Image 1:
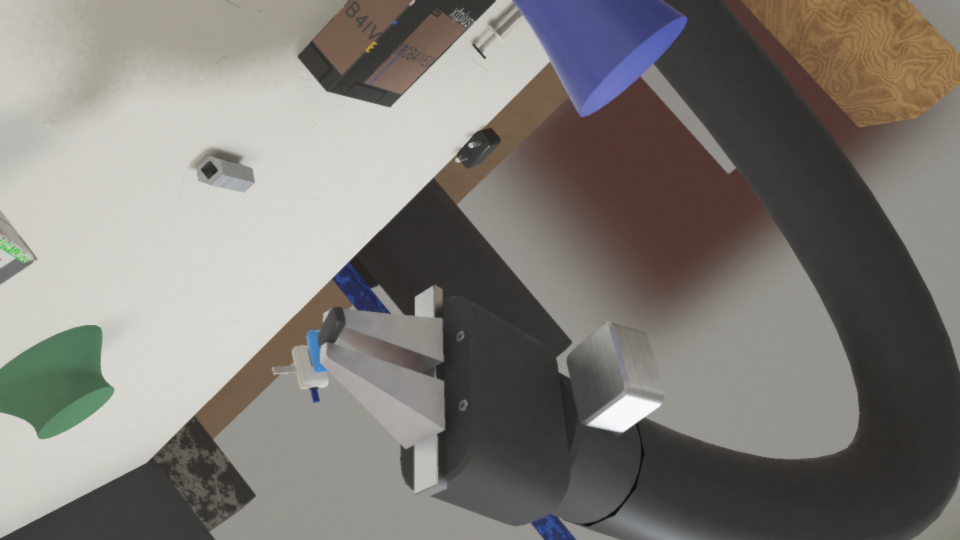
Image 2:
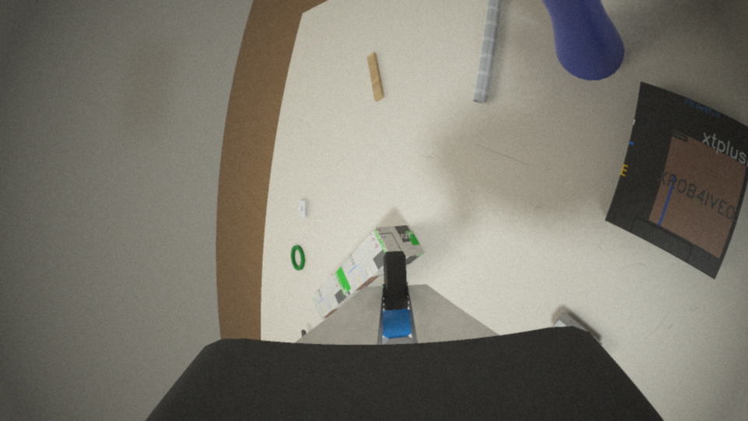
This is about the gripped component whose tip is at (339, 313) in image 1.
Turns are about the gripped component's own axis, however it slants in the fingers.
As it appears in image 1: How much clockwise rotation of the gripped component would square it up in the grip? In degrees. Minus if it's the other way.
17
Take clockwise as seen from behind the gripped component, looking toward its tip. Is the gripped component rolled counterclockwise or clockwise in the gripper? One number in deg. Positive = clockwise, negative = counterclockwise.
17
